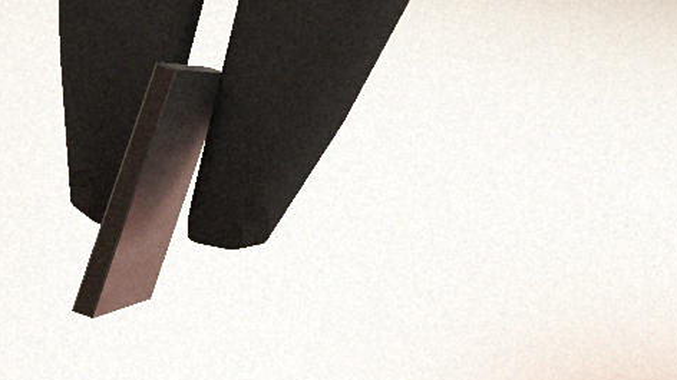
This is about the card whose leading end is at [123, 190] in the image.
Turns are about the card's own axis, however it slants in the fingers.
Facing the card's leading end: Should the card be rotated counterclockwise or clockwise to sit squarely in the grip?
Counterclockwise

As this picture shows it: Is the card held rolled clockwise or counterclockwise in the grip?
Clockwise
